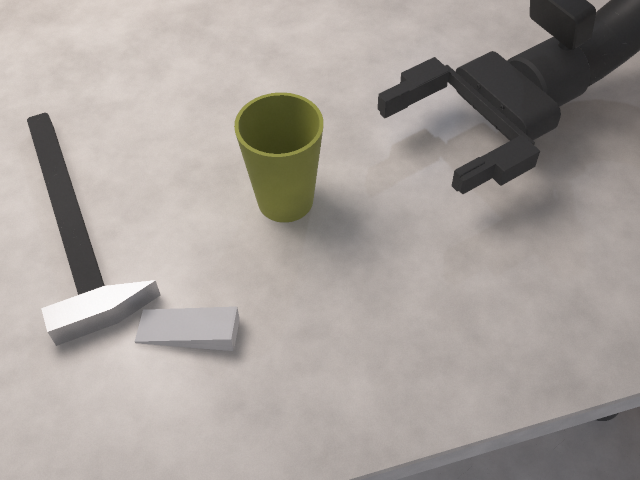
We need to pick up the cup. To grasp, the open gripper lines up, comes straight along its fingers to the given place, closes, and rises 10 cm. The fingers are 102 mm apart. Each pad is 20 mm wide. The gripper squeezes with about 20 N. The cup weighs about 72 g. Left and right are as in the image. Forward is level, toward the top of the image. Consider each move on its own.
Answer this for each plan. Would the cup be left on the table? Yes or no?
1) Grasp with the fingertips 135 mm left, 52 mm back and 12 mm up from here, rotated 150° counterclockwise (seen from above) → Yes
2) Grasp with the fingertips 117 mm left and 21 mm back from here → No
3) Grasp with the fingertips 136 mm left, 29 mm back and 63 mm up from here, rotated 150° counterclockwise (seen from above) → No
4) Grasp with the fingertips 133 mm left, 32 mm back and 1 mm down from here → No
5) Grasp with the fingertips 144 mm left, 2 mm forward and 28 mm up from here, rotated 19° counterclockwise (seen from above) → Yes
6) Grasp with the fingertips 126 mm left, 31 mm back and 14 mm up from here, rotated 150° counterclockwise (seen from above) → No
